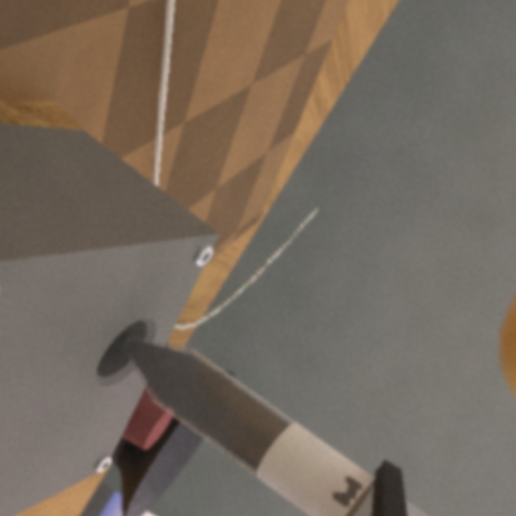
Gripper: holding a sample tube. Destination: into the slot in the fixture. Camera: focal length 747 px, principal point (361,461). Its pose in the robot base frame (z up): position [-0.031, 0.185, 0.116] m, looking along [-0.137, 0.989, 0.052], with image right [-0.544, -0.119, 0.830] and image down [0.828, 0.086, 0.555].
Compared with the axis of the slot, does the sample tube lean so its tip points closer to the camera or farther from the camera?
farther
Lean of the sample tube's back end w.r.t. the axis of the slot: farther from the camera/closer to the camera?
closer
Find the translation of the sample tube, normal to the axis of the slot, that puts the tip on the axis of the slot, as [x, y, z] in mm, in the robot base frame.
[2.1, 3.5, 0.2]
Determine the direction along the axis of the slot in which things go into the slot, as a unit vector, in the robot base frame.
[-0.09, 0.12, -0.99]
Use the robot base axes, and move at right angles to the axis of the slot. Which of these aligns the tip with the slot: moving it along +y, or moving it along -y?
+y
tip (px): (129,343)
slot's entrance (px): (127,353)
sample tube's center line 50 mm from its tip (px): (278,451)
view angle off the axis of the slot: 67 degrees
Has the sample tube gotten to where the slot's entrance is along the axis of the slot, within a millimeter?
yes
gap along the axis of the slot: 0.0 cm
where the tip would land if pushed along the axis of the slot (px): (128,343)
